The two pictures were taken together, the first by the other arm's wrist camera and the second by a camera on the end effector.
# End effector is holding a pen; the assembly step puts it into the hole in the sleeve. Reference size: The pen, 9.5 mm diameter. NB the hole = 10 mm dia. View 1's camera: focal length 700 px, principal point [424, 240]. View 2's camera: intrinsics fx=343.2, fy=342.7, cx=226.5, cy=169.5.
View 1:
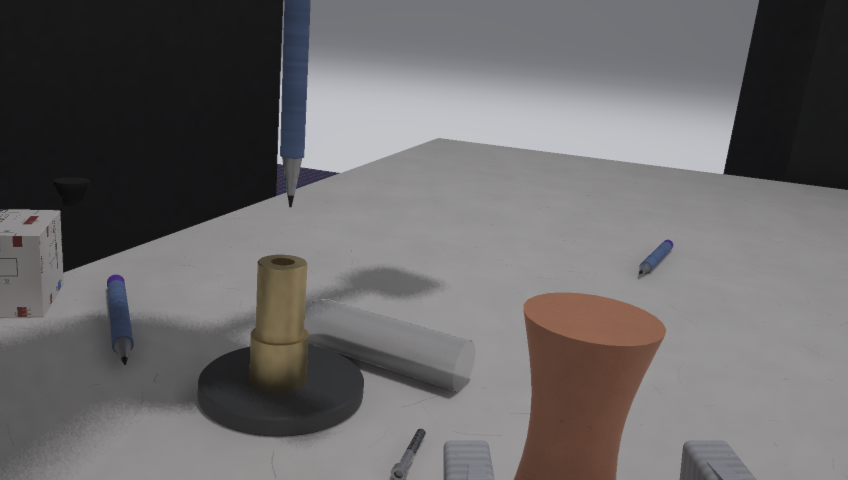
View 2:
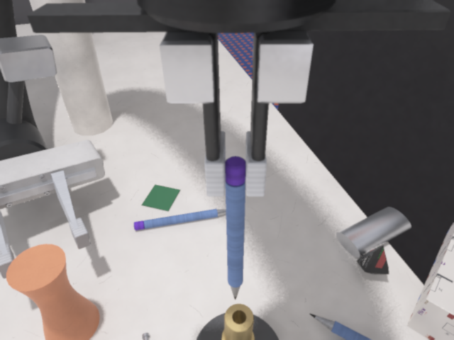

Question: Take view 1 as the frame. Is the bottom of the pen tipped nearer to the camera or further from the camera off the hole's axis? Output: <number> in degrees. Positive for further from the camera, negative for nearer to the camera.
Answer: 2

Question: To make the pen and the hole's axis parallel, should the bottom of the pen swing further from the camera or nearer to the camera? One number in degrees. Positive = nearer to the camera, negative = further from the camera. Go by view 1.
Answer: 2

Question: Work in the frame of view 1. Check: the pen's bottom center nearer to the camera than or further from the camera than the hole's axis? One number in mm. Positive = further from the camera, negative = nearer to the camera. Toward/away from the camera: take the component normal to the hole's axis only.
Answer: -2.3

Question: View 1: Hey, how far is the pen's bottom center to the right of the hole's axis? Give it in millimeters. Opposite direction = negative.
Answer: 2.2

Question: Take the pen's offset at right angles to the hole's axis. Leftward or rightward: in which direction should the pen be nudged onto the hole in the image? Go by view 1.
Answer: Leftward
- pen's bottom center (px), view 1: [290, 207]
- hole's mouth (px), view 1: [282, 261]
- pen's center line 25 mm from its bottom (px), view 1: [292, 145]
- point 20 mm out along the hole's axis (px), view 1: [284, 214]
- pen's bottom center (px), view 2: [235, 299]
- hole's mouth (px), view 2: [239, 317]
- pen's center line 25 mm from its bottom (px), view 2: [235, 276]
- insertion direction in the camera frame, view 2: [0.00, 0.76, 0.65]
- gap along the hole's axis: 23.8 mm
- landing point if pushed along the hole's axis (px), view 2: [234, 316]
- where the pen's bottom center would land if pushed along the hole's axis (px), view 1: [288, 263]
